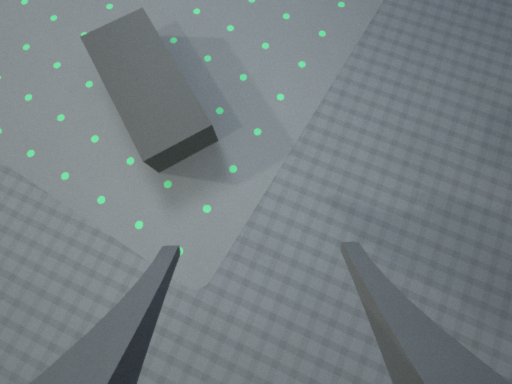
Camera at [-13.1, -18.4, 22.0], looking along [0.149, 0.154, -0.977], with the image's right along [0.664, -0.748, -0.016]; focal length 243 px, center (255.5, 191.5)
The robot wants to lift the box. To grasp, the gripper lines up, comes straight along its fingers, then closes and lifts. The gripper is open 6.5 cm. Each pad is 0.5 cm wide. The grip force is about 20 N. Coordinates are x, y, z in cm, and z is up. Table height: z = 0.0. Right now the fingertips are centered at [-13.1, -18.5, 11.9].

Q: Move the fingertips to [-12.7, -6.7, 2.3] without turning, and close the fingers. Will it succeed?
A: No.

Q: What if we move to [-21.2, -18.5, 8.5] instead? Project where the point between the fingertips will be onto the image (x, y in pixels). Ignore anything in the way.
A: [151, 372]

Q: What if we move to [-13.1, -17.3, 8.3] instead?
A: [244, 231]

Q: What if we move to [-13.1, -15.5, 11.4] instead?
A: [209, 201]

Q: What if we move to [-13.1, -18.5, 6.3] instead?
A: [260, 246]
